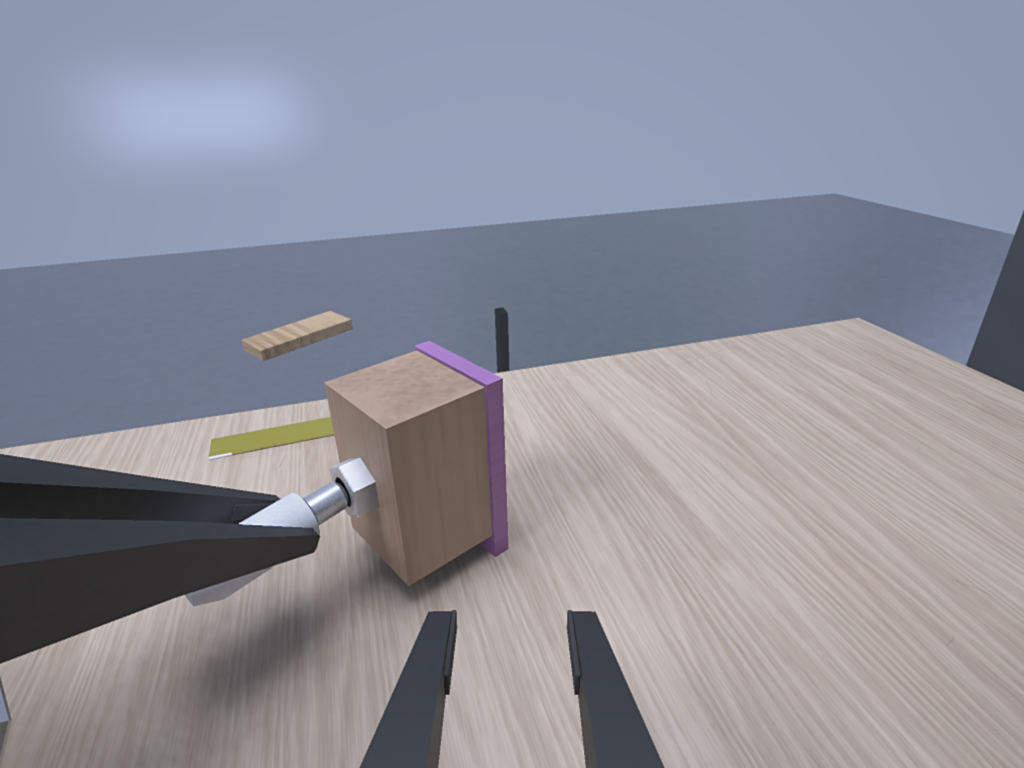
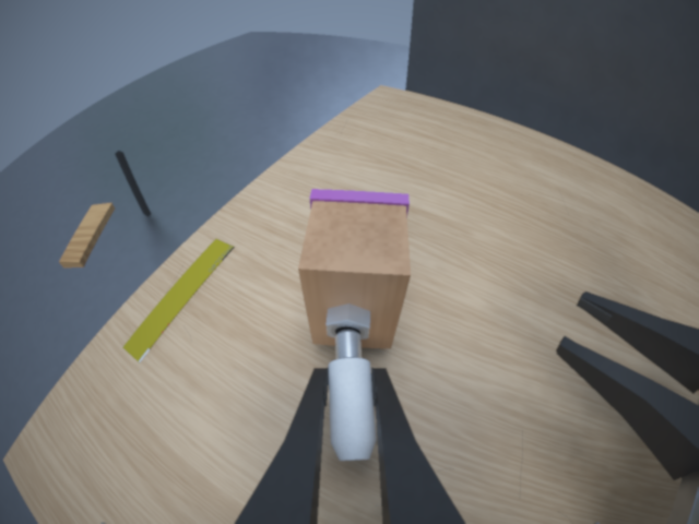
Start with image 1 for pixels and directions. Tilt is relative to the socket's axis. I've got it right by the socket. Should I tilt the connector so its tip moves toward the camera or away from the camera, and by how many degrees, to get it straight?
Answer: Tip toward the camera, 4°
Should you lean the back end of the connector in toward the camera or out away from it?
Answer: away
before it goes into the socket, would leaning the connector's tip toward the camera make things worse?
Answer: no
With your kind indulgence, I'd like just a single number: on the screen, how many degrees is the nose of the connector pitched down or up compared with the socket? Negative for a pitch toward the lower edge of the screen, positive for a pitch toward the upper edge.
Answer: +6°
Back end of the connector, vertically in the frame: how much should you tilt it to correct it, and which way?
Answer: 6°, up
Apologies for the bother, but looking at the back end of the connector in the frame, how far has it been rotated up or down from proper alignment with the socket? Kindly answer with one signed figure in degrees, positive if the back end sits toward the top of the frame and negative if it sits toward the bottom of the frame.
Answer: -6°
